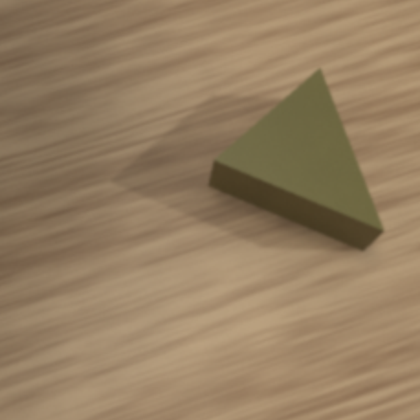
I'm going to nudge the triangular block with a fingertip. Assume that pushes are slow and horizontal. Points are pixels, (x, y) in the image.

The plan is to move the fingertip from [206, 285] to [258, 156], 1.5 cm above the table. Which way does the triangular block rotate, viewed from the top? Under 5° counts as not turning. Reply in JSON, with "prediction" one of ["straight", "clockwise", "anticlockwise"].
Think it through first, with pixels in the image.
In the image, it goes mostly up.
The center of mass is at [298, 164]. Projected to the push's height, it's at [300, 160].
The push's line passes left of the center of mass.
Pushing up, left of the center of mass, turns it clockwise.
Answer: {"prediction": "clockwise"}
